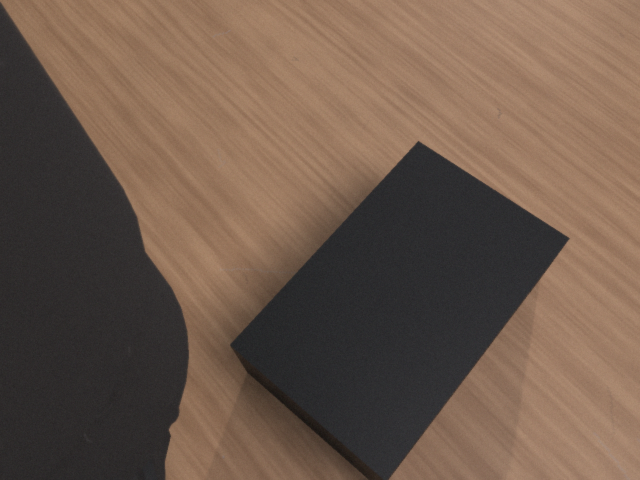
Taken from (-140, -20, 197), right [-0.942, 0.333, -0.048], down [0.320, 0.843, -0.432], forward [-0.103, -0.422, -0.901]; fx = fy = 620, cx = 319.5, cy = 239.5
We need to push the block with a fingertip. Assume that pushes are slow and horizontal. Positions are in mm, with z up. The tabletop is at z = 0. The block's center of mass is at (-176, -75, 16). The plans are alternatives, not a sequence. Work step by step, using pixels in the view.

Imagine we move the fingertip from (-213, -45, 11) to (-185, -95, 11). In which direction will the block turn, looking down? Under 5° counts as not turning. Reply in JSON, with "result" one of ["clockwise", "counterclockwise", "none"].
Center of mass: (400, 308)
Path: (553, 358) to (400, 248)
Looking along the push, its line passes 18 mm right of the center of mass.
Pushing on the right turns it counterclockwise.
Answer: {"result": "counterclockwise"}

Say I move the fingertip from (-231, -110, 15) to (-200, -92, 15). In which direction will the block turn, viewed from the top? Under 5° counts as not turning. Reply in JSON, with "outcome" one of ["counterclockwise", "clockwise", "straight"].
Center of mass: (400, 308)
Path: (509, 163) to (448, 236)
Looking along the push, its line passes 3 mm right of the center of mass.
That leaves almost no lever to turn it.
Answer: {"outcome": "straight"}

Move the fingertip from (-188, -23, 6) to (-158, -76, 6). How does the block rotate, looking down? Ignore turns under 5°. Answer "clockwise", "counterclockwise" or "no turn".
Center of mass: (400, 308)
Path: (508, 464) to (344, 333)
Looking along the push, its line passes 15 mm left of the center of mass.
Pushing on the left turns it clockwise.
Answer: clockwise

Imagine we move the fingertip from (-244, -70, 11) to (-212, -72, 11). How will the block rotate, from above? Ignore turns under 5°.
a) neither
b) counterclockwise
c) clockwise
Center of mass: (400, 308)
Path: (603, 257) to (509, 283)
The line of the push goes through the center of mass.
That leaves almost no lever to turn it.
Answer: a

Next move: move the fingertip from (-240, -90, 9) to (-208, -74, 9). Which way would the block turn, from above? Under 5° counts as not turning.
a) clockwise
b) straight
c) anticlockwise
Center of mass: (400, 308)
Path: (558, 212) to (493, 283)
Looking along the push, its line passes 15 mm left of the center of mass.
Pushing on the left turns it clockwise.
Answer: a
